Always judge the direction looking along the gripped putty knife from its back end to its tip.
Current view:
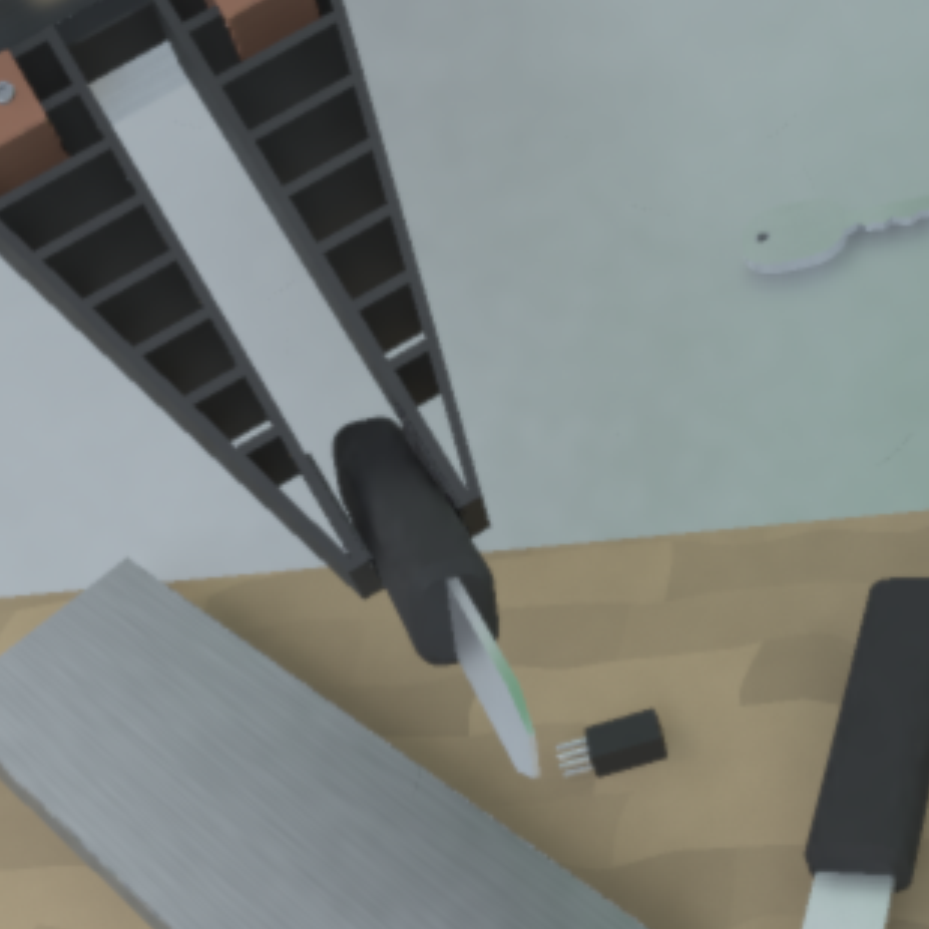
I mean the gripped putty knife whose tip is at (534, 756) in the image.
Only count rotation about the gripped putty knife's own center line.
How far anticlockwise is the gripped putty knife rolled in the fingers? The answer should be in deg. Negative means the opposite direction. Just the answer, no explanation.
18

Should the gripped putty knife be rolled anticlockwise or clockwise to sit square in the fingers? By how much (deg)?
18 deg clockwise
